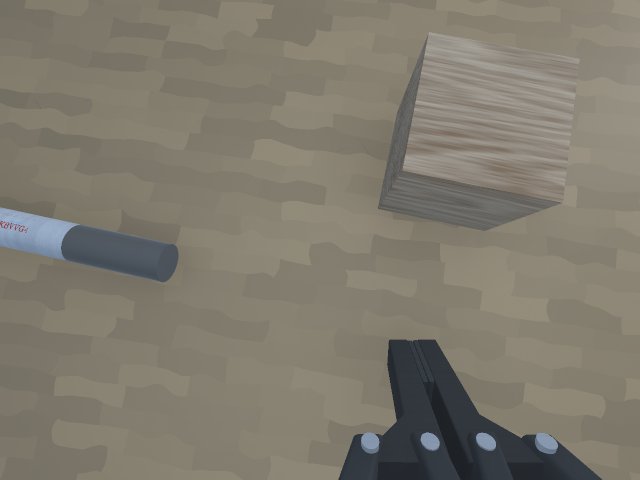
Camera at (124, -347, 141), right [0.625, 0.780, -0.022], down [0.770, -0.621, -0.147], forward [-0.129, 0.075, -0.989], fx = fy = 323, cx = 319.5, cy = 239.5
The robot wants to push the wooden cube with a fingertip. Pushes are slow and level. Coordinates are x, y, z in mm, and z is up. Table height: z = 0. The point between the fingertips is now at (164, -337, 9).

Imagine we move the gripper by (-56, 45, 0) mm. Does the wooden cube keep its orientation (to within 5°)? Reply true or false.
false

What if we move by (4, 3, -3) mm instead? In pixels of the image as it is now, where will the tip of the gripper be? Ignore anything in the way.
(421, 355)

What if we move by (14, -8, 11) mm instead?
(428, 408)

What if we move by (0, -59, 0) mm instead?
(290, 455)
